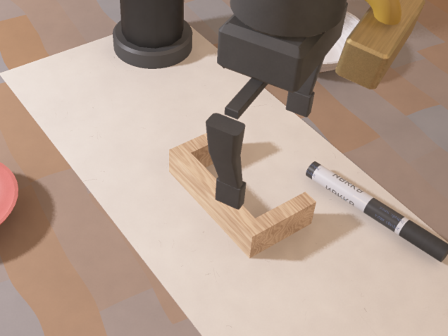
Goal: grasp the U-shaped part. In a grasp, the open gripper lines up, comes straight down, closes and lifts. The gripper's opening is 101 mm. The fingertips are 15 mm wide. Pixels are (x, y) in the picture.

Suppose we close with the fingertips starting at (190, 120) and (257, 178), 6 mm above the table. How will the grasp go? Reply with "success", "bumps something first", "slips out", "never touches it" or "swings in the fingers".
success
